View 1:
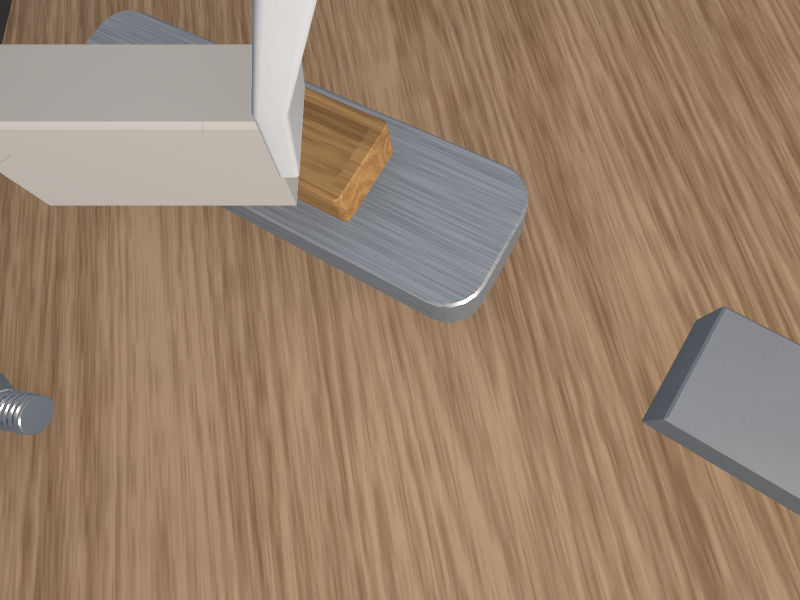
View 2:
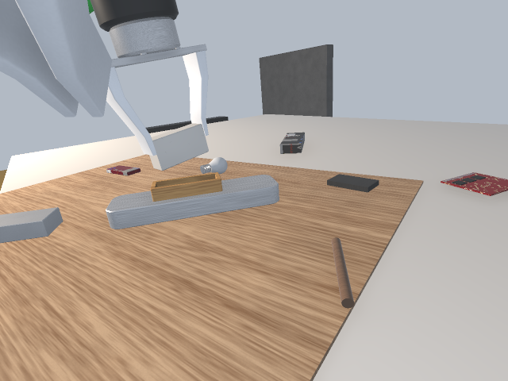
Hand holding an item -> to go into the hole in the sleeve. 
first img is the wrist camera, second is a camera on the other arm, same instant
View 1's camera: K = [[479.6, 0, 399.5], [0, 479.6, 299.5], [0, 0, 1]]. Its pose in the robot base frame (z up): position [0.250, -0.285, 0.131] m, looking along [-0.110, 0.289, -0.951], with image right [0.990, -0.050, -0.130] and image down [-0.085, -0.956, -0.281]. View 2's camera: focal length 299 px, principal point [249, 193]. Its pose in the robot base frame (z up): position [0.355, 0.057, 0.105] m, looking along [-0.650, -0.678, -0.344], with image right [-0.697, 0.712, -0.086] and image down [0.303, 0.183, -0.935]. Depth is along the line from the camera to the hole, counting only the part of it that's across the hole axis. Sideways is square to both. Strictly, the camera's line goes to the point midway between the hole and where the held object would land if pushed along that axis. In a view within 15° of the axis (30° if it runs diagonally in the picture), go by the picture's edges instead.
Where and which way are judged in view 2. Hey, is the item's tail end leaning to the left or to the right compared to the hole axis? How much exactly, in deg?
Left, 7°
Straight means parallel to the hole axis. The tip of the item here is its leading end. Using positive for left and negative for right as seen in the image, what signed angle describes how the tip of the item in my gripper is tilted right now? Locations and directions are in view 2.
-7°
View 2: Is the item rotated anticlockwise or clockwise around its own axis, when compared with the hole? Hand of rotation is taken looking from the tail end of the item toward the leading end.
Anticlockwise
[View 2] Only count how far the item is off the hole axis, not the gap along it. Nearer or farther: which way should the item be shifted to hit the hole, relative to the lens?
Nearer
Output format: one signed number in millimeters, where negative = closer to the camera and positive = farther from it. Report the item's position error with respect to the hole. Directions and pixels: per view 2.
29
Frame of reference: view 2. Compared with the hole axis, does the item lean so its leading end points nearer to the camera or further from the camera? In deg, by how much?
Further, 3°
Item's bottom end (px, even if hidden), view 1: [180, 172]
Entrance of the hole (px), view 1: [264, 116]
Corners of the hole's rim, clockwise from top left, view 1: [205, 56], [369, 128], [332, 185], [168, 106]
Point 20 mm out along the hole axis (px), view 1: [232, 64]
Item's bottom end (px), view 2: [182, 160]
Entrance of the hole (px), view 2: [186, 180]
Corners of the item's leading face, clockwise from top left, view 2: [155, 168], [199, 150], [207, 151], [162, 170]
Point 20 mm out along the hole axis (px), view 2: [183, 160]
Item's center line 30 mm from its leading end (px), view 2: [174, 132]
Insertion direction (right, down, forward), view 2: [0.09, 0.94, 0.34]
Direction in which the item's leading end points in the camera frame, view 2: [0.19, 0.89, 0.41]
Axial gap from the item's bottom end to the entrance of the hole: 14 mm
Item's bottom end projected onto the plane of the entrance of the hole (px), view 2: [184, 172]
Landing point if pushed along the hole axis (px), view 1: [209, 200]
